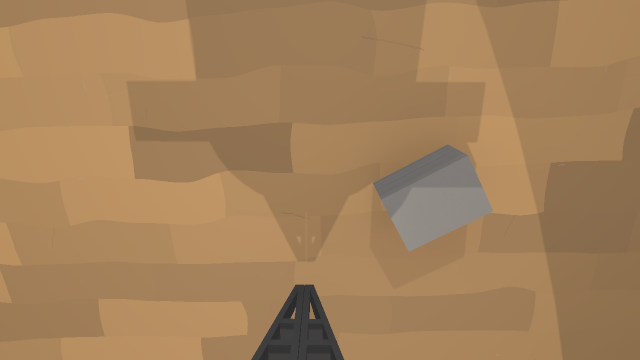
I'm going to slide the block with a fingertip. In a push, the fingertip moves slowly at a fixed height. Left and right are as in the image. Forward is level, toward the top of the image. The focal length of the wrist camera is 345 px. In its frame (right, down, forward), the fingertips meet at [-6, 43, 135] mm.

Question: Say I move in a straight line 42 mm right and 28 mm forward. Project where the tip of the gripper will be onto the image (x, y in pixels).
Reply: [417, 223]

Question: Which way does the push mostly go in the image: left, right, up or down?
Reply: right

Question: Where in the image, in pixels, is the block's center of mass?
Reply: [428, 196]

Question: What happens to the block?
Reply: It slides, and turns counterclockwise by about 15° (seen from above).
